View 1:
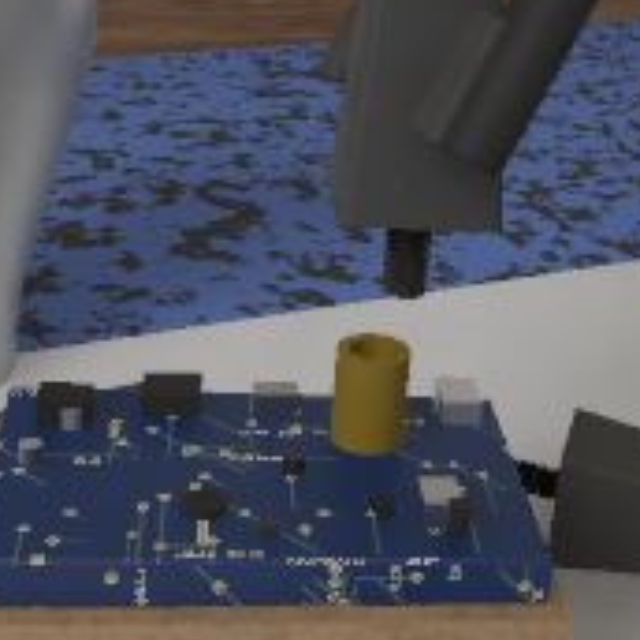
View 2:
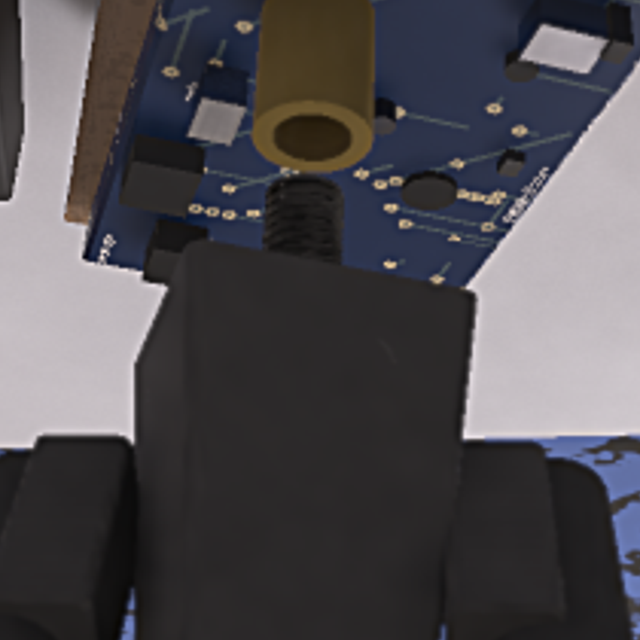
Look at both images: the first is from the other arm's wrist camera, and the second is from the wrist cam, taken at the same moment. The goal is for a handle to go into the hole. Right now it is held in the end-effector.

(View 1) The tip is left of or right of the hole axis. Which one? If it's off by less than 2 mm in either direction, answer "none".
right
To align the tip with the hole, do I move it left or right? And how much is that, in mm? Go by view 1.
4.1 mm left
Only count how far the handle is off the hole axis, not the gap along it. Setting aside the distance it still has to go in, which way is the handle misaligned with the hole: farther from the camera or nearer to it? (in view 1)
Farther
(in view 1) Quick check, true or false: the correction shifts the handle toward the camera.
True
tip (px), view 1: x=403, y=290
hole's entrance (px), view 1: x=374, y=349
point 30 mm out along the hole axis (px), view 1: x=388, y=181
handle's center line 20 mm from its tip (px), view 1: x=414, y=178
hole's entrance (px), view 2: x=312, y=138
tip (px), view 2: x=305, y=193
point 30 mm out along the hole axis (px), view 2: x=299, y=394
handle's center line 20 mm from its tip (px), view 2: x=295, y=373
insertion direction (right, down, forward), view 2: [0.03, -0.84, 0.55]
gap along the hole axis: 10.2 mm
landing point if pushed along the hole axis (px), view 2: x=309, y=111
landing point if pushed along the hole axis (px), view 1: x=398, y=345
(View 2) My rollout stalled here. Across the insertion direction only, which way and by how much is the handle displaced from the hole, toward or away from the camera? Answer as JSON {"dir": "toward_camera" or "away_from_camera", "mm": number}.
{"dir": "toward_camera", "mm": 4.6}
